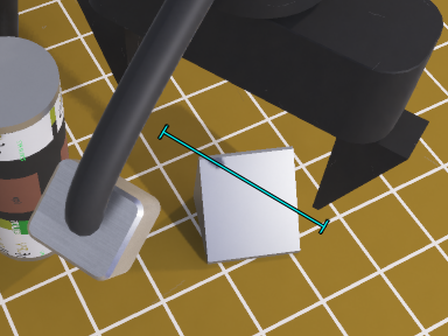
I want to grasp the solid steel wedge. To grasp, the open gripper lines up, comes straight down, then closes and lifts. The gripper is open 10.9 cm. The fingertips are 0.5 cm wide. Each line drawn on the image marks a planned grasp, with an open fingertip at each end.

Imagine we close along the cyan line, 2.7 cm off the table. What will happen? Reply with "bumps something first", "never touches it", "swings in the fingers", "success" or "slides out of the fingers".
slides out of the fingers
